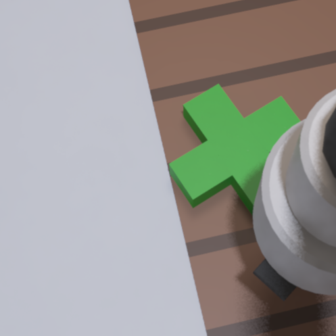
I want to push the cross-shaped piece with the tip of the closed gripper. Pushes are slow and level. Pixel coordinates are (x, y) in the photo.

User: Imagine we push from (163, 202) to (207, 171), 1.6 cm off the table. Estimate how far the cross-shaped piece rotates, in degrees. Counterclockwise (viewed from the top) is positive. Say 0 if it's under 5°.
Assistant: 0
